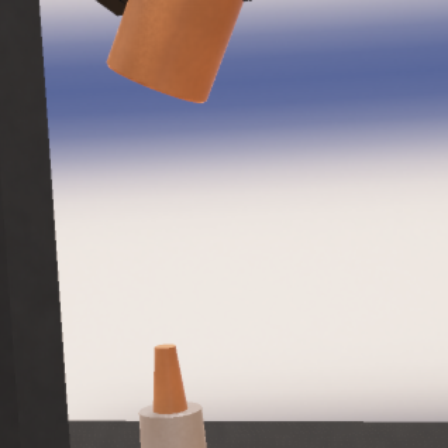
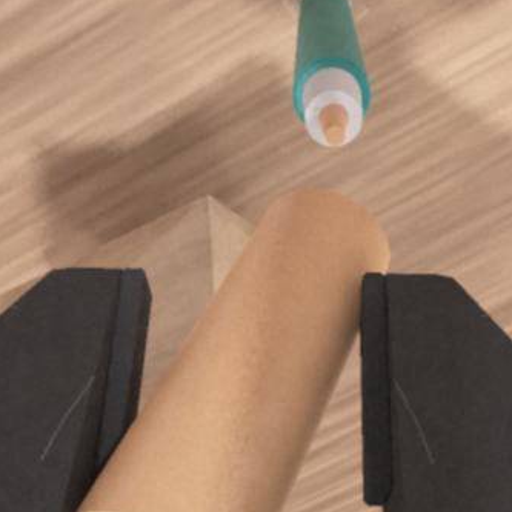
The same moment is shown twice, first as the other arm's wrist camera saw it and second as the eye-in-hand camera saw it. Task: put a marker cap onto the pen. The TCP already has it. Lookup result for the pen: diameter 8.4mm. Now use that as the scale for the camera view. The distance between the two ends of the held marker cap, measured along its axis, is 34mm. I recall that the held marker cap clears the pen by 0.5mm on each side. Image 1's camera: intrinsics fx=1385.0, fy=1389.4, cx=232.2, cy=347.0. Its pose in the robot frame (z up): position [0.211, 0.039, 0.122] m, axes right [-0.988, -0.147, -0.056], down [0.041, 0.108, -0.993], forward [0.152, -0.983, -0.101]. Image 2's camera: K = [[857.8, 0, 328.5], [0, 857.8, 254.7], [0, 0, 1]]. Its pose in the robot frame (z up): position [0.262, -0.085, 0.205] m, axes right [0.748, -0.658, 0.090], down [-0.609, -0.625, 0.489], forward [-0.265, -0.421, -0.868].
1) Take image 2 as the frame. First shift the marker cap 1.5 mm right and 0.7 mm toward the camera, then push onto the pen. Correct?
Not yet. Swing the marker cap's tail end 21 deg right and 16 deg toward the camera, pivoting on its leading end. Then make that move, and slide it straight on.
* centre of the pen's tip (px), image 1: (165, 346)
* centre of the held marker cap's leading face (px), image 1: (156, 83)
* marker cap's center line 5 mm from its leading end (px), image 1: (171, 41)
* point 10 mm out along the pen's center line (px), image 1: (158, 262)
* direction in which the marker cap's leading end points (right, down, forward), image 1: [-0.36, 0.89, 0.27]
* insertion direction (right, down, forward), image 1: [0.07, 0.98, 0.21]
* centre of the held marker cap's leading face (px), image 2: (326, 241)
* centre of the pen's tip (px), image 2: (335, 136)
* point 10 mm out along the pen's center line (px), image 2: (337, 161)
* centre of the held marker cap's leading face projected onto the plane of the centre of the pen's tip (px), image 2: (323, 141)
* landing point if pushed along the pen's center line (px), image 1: (177, 346)
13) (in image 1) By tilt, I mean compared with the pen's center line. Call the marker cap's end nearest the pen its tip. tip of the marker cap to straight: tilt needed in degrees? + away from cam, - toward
-7°
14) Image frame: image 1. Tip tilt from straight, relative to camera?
7° away from the camera.
